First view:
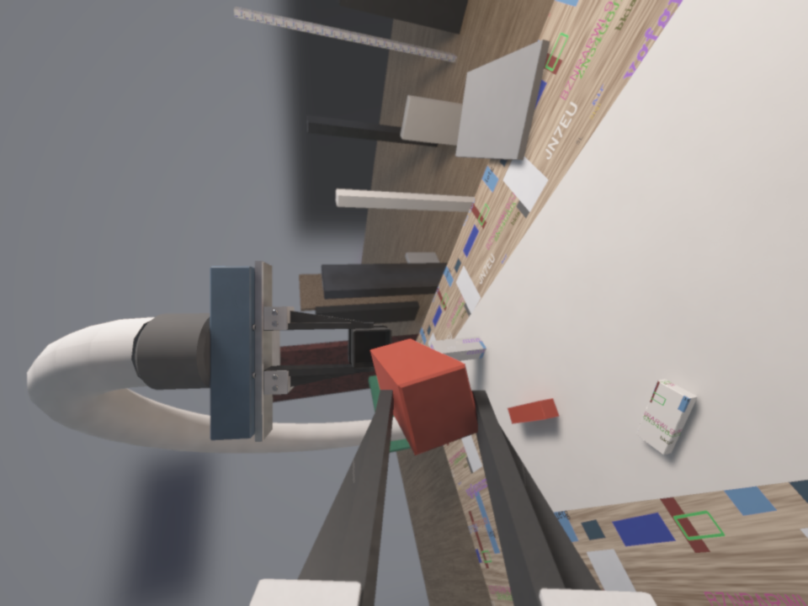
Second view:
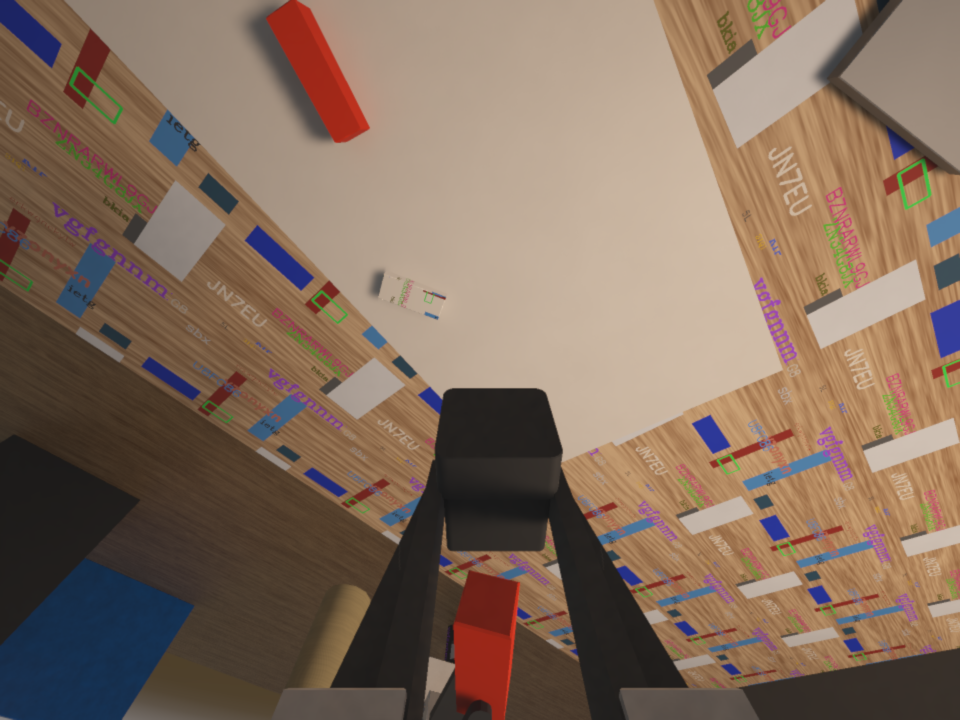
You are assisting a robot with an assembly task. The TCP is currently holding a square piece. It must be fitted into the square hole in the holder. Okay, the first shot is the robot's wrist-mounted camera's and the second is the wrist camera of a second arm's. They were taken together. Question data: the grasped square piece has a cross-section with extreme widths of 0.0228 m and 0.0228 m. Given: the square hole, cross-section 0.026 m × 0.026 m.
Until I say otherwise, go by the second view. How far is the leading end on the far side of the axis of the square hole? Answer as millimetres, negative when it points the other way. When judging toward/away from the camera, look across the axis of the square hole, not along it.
4.8
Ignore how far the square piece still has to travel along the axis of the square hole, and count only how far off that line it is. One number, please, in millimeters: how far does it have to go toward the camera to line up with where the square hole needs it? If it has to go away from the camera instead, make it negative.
+4.8 mm
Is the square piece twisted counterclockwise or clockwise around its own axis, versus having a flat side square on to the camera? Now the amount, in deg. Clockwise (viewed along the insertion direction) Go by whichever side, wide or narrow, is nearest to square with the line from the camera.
10° counterclockwise
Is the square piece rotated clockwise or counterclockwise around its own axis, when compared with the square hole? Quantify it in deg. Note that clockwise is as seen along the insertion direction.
14° counterclockwise
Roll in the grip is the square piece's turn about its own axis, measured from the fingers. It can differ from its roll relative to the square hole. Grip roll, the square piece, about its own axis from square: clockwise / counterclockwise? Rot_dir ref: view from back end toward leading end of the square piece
Counterclockwise
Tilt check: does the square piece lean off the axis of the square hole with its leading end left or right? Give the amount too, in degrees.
1° right
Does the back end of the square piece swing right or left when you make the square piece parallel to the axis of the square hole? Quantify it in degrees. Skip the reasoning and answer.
1° right
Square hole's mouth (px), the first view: [372, 349]
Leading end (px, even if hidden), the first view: [395, 364]
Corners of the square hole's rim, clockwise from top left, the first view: [354, 331], [390, 330], [390, 366], [354, 367]
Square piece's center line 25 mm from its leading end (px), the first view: [405, 374]
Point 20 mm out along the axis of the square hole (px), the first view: [376, 352]
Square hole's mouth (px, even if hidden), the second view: [494, 511]
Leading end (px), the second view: [488, 601]
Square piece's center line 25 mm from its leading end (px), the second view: [487, 634]
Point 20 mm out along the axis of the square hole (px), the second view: [493, 551]
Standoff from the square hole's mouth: 58.6 mm
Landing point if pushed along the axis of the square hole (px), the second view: [490, 499]
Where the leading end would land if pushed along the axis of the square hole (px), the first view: [379, 350]
